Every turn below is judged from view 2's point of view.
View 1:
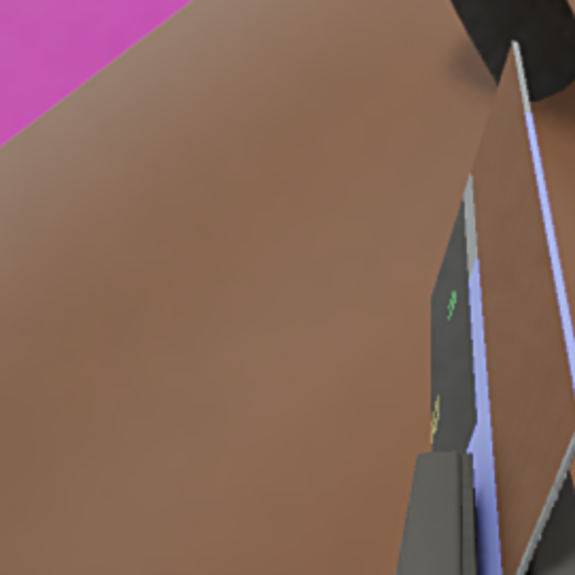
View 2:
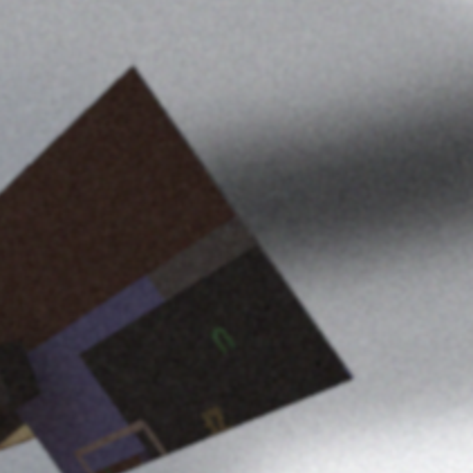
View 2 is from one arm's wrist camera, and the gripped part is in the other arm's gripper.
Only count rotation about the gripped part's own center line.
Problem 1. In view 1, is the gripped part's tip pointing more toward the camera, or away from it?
away

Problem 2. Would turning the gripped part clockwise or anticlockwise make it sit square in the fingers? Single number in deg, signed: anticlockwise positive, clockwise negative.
-18

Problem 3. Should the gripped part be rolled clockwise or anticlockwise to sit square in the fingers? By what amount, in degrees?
18° clockwise
